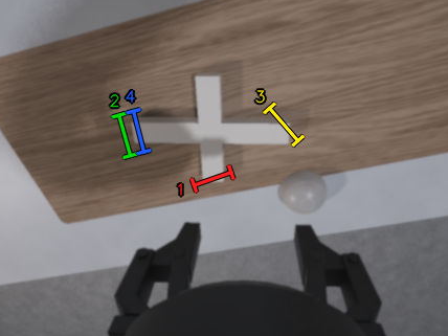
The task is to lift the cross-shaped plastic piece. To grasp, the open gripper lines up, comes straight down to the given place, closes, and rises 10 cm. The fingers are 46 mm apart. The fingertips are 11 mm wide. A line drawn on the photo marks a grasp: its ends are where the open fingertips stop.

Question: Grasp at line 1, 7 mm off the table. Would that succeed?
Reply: No.
